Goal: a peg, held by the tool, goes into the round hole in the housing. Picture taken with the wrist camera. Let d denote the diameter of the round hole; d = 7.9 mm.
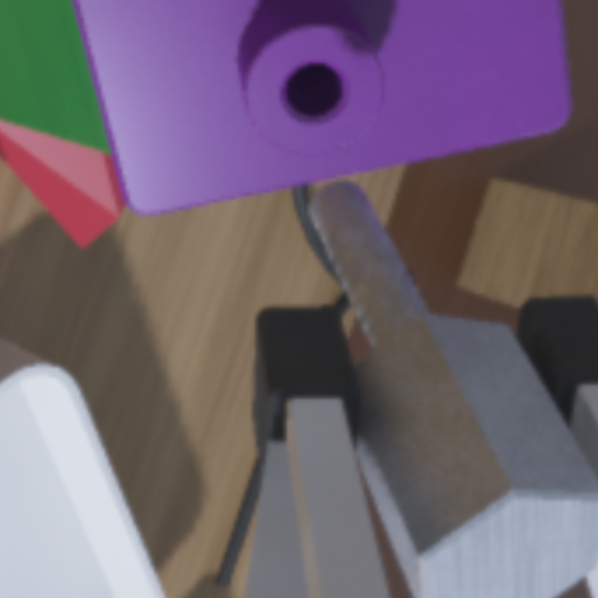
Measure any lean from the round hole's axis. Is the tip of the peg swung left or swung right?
It's swung left.

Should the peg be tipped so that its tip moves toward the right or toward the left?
Its tip should move toward the right.

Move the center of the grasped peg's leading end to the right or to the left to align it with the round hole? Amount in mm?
Right, 1.6 mm

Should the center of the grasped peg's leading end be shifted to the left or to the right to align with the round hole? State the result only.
Right

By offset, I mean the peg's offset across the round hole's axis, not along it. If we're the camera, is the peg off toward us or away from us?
away from us

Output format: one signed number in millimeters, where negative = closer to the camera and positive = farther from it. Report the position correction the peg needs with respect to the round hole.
-4.4

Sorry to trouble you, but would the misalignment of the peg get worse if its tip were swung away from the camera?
No

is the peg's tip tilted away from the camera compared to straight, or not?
no
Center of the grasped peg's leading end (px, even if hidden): (335, 200)
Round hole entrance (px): (315, 92)
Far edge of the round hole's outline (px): (323, 117)
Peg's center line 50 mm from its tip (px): (485, 500)
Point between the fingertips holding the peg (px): (424, 359)
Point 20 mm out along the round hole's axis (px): (336, 158)
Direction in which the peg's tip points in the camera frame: [-0.16, -0.49, 0.86]
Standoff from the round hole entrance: 21.8 mm
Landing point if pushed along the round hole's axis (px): (312, 124)
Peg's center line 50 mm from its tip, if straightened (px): (410, 465)
